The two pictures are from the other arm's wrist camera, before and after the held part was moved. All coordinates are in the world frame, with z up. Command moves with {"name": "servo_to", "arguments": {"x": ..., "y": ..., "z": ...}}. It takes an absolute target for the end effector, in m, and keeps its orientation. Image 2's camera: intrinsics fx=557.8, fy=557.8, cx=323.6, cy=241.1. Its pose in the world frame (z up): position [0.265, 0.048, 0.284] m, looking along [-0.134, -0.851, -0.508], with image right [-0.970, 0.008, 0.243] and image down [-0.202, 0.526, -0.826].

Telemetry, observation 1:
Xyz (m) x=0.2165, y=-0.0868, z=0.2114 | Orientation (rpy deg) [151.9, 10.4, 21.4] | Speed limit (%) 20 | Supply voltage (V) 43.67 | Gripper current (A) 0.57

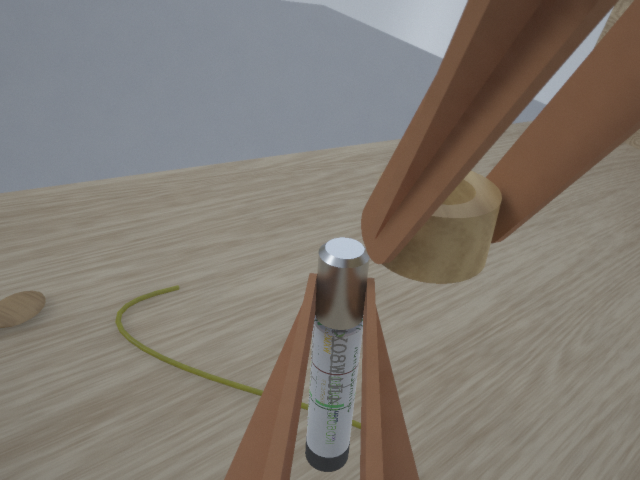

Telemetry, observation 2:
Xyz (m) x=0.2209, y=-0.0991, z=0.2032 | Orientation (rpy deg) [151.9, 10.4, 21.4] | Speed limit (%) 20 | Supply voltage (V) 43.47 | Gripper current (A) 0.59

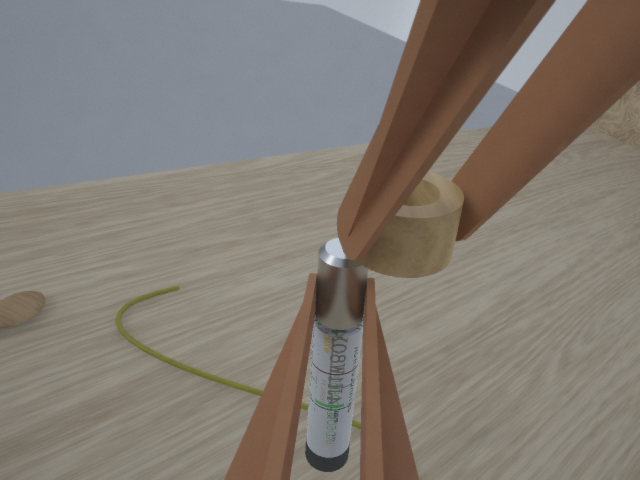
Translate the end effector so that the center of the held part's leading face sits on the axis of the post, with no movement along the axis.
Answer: {"name": "servo_to", "arguments": {"x": 0.2370, "y": -0.1010, "z": 0.2001}}
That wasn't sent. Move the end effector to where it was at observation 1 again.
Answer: {"name": "servo_to", "arguments": {"x": 0.2165, "y": -0.0868, "z": 0.2114}}
